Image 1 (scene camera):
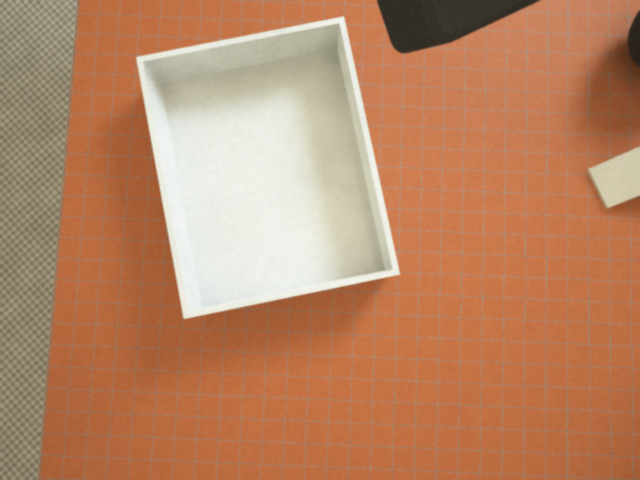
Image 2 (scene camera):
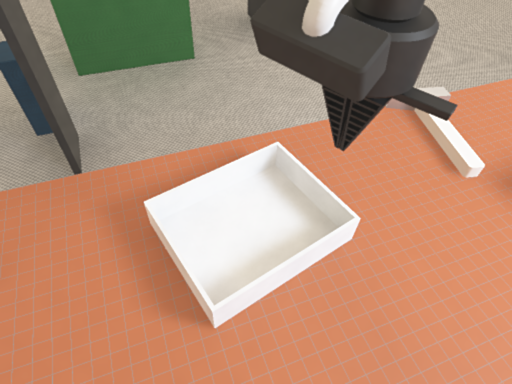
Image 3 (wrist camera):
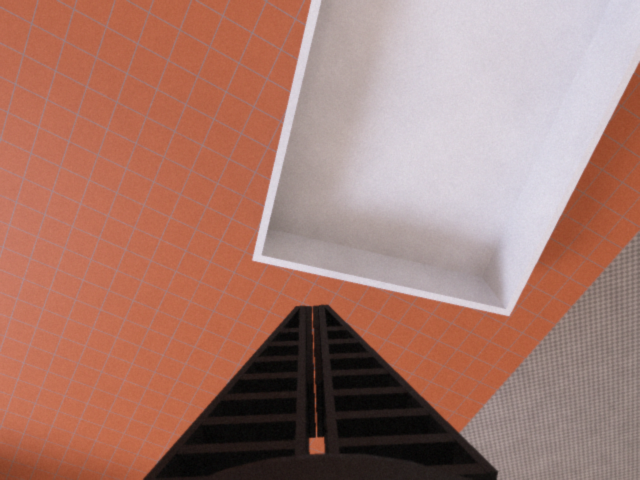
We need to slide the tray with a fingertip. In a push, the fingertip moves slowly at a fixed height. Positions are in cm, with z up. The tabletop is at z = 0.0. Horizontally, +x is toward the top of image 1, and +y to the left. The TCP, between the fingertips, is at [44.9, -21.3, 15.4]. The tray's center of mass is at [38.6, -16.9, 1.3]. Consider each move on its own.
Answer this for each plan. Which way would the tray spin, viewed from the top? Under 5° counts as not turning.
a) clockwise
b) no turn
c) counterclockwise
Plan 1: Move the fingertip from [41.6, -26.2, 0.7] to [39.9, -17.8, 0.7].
c
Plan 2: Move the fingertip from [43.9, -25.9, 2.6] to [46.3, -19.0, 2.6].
c
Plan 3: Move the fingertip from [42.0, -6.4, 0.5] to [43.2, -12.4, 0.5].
a
